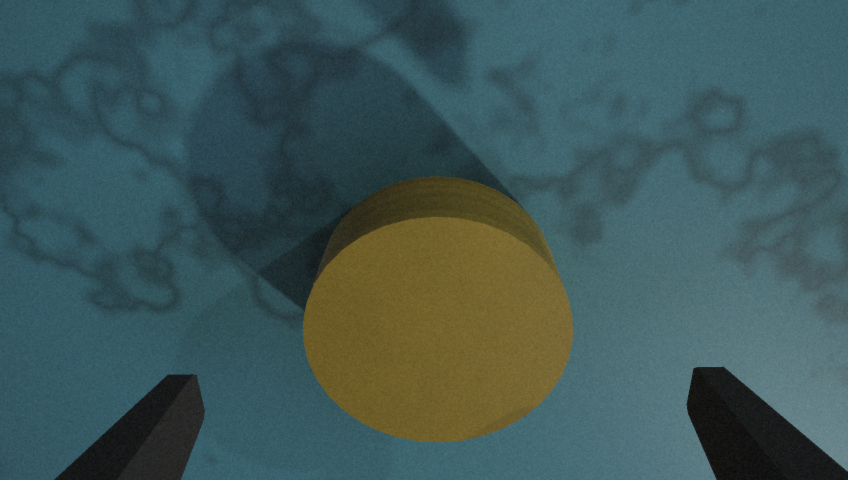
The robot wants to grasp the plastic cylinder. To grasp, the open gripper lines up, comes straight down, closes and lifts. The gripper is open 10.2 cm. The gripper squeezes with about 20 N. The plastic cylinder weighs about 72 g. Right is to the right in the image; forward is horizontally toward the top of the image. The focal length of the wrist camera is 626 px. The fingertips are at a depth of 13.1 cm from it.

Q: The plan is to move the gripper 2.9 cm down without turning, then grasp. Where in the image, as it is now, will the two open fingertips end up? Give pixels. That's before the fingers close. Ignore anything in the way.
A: (239, 318) and (647, 311)

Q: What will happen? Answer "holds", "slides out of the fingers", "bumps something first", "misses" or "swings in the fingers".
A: holds

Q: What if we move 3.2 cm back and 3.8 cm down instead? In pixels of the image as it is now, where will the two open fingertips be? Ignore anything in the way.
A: (262, 394) and (619, 389)

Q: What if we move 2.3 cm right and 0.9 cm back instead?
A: (311, 427) and (788, 422)

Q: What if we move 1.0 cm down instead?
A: (216, 362) and (672, 356)

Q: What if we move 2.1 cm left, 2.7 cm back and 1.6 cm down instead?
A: (157, 437) and (562, 432)

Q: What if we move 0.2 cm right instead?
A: (209, 393) and (698, 386)

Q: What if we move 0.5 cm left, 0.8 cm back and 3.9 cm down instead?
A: (236, 320) and (612, 314)
